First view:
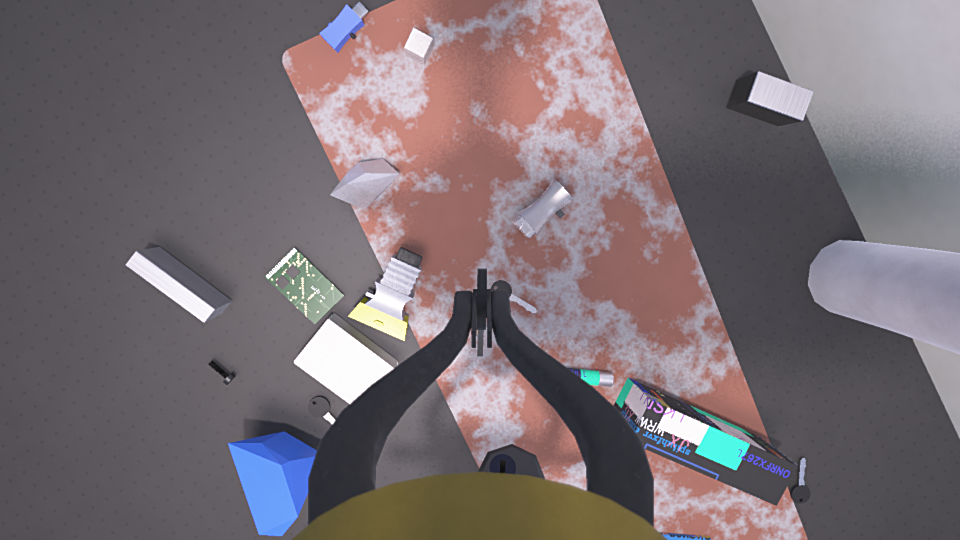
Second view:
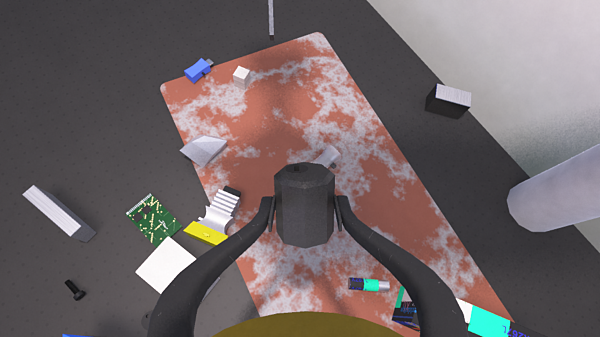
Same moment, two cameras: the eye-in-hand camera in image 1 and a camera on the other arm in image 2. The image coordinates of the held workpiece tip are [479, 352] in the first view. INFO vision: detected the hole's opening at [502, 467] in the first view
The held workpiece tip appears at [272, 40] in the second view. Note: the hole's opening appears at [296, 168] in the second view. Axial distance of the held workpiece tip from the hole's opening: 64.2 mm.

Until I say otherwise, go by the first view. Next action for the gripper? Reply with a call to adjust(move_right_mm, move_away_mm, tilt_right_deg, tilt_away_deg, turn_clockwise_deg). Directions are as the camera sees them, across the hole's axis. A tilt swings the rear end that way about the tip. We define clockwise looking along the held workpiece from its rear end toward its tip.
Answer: adjust(12.0, -23.7, -1, 3, 4)
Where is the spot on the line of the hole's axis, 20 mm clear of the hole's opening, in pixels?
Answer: [504, 452]
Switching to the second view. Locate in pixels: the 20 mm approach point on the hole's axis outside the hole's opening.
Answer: [296, 132]
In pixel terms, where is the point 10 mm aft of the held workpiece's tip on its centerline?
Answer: [271, 19]
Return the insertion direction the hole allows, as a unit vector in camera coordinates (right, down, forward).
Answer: [0.02, 0.92, 0.38]
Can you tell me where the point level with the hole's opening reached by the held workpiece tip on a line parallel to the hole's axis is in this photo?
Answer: [277, 153]
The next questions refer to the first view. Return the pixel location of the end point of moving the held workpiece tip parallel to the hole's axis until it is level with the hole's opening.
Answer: [479, 417]
